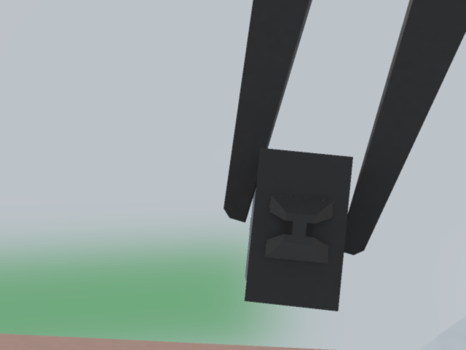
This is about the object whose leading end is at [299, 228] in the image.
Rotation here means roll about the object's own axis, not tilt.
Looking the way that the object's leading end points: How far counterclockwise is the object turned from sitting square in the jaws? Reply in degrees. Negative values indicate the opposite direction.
-11

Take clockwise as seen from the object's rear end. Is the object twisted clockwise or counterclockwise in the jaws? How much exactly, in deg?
clockwise, 11 degrees

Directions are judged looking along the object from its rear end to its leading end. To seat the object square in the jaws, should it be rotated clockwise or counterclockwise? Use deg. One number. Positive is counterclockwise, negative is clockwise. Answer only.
11
